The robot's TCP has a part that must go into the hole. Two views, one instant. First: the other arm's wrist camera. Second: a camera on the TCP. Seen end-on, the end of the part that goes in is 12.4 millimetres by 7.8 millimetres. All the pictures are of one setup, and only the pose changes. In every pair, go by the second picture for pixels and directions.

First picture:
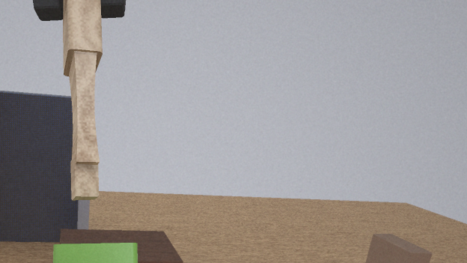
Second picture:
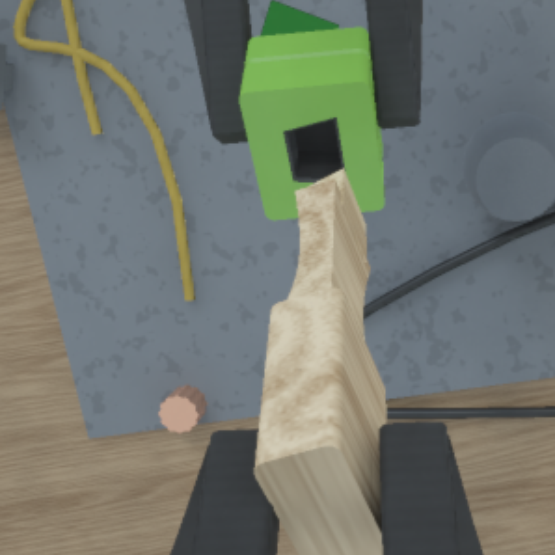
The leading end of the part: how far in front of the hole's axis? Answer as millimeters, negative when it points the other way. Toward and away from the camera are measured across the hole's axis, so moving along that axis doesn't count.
0.9

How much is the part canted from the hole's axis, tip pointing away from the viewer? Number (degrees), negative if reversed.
7

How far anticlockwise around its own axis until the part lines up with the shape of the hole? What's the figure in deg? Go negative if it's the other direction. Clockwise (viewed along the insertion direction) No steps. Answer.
-12

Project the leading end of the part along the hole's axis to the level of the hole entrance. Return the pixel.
(336, 151)

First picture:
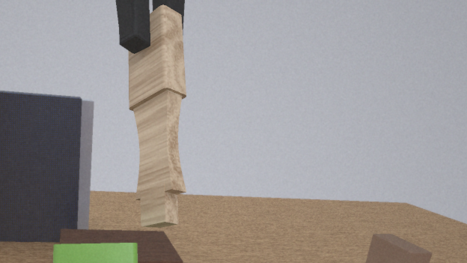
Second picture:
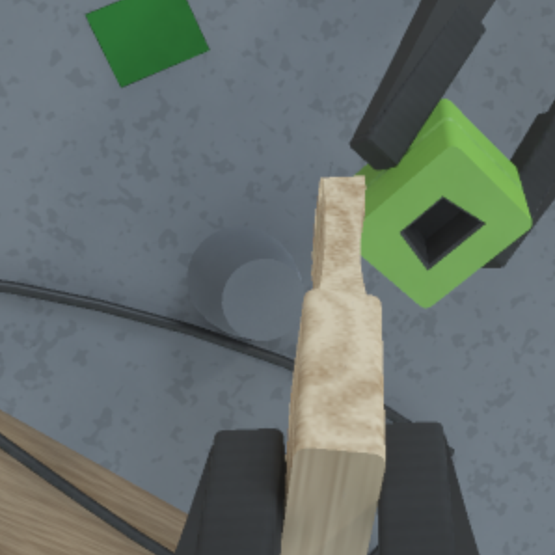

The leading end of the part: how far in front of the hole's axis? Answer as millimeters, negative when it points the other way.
12.3

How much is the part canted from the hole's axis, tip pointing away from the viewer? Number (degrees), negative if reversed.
0

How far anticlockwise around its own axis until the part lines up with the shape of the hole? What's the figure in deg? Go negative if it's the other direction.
-37

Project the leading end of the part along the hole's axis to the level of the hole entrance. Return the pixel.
(339, 180)

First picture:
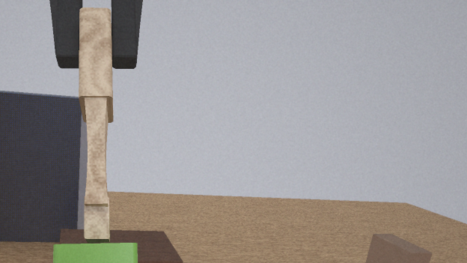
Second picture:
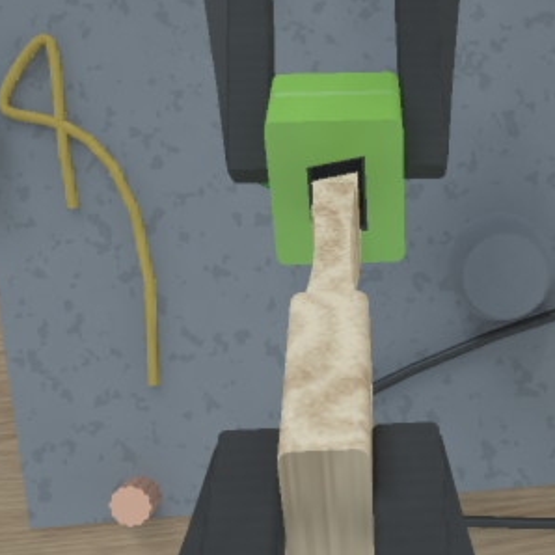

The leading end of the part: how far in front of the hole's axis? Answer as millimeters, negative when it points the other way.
0.0

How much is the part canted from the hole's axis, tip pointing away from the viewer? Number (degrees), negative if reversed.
0

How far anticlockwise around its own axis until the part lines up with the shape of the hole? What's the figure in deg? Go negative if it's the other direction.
0

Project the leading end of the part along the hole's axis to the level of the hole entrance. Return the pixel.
(337, 195)

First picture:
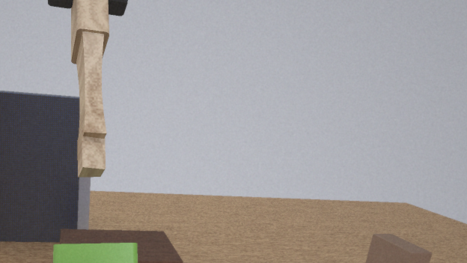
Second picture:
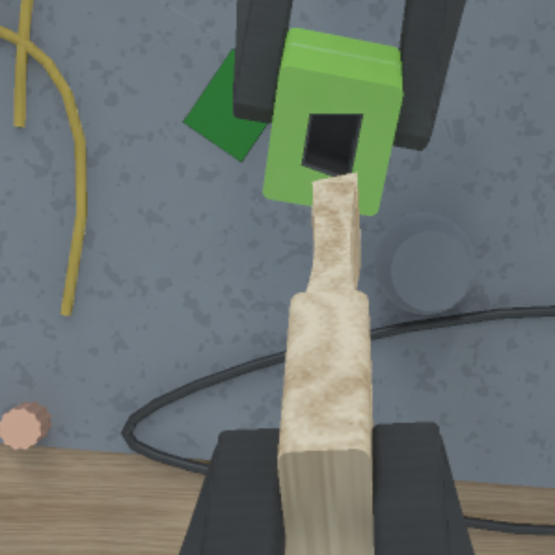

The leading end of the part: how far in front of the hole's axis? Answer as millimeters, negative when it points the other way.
0.8

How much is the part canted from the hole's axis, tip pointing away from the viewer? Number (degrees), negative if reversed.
0

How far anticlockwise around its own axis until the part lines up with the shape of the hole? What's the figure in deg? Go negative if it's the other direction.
-12

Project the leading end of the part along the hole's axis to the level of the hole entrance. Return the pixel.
(340, 142)

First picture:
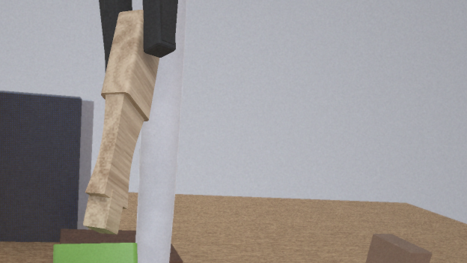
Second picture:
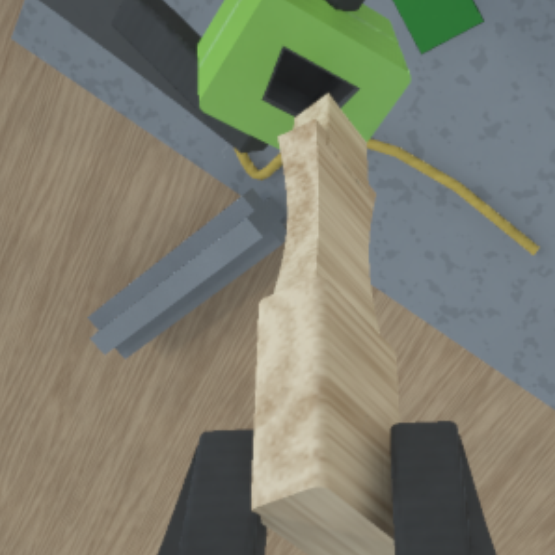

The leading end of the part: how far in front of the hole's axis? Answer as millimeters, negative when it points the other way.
-3.7

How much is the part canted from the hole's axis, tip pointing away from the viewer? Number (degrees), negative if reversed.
-9

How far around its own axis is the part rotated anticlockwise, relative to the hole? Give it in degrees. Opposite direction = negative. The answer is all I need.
-25

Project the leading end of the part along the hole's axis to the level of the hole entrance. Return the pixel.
(324, 107)

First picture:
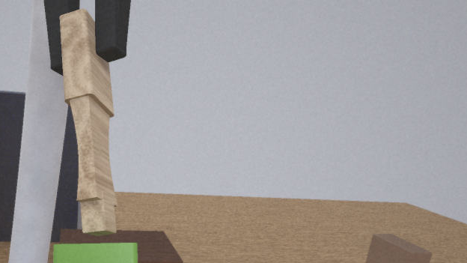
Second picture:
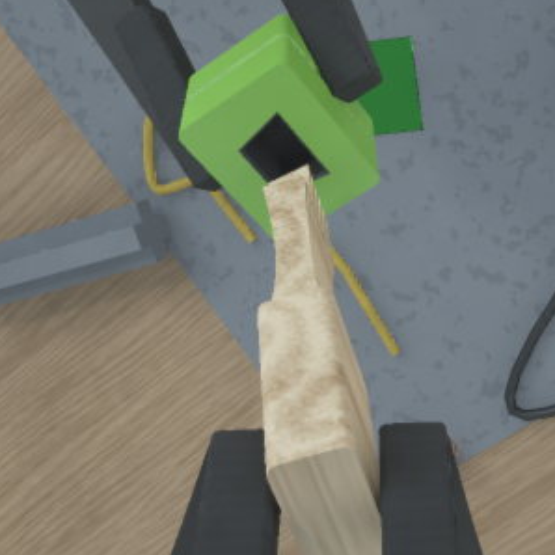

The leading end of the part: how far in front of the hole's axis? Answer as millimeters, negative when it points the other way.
-4.7

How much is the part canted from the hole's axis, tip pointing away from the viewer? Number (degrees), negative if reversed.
3

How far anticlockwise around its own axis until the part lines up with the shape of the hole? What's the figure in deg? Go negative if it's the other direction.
21

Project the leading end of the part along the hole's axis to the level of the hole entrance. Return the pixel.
(296, 181)
